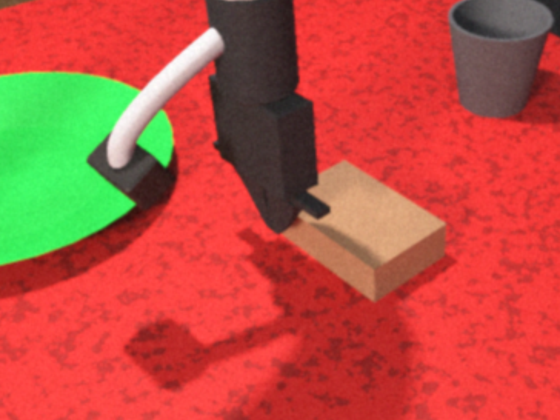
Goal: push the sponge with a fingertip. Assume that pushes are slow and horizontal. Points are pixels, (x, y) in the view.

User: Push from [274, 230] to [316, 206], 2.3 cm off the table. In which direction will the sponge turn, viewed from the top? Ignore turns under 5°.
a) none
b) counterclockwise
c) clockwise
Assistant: c
